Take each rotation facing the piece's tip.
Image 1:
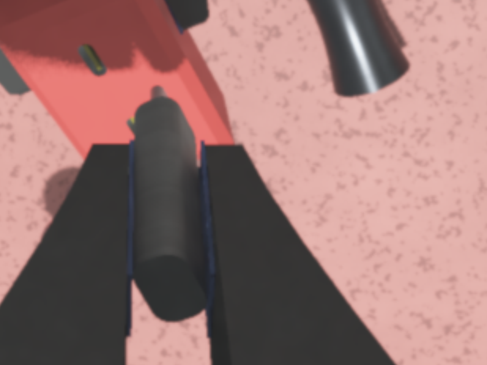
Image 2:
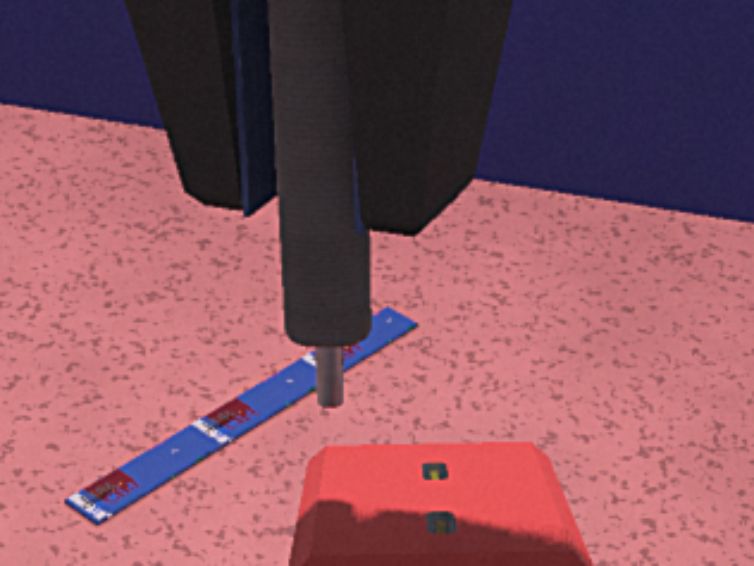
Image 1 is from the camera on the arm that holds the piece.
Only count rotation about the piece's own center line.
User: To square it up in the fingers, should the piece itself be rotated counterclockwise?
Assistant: yes
